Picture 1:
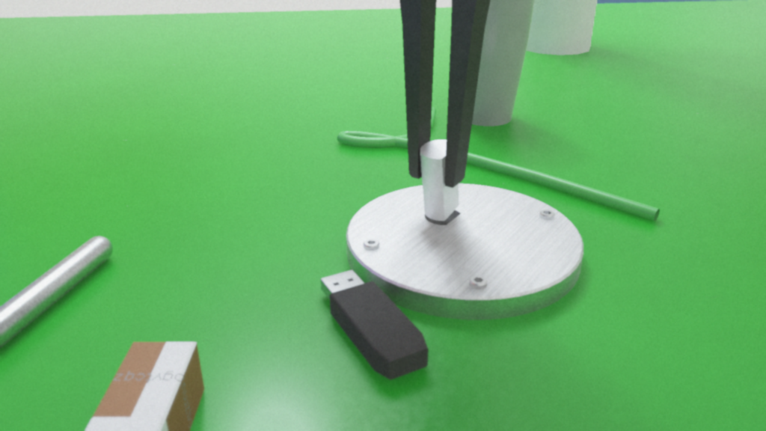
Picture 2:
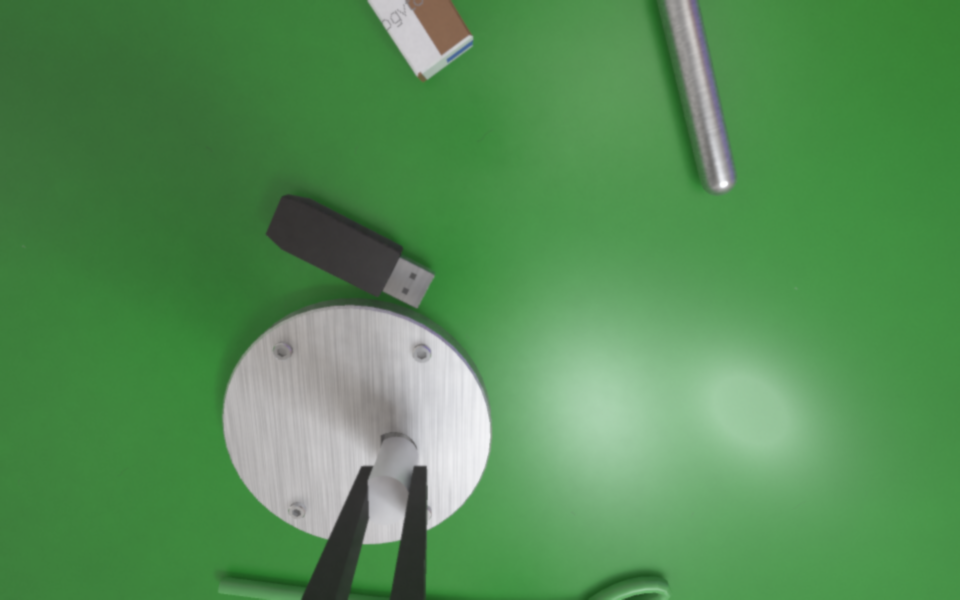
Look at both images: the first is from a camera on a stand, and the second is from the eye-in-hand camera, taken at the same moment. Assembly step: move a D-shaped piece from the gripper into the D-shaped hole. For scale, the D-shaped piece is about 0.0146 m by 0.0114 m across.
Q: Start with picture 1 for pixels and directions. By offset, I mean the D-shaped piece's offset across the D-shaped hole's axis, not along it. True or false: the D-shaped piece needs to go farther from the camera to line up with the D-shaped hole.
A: False
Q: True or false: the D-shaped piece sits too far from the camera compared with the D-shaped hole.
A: True
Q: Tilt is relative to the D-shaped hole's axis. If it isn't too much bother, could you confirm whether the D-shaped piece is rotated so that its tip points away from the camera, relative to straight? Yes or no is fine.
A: Yes
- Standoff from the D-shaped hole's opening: 2.2 mm
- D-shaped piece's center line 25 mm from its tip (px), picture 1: [440, 154]
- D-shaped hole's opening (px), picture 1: [443, 216]
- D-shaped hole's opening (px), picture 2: [394, 452]
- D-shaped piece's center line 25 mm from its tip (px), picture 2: [385, 496]
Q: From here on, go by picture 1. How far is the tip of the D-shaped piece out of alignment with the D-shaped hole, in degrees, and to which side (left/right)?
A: 5 degrees, right
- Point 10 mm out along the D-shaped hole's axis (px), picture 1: [444, 193]
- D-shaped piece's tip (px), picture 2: [396, 457]
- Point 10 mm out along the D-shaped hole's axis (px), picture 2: [390, 470]
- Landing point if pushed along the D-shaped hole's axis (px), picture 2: [397, 454]
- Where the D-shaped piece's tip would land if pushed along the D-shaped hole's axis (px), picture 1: [442, 215]
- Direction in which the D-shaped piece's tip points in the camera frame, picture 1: [0.09, 0.82, 0.56]
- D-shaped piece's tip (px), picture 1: [442, 210]
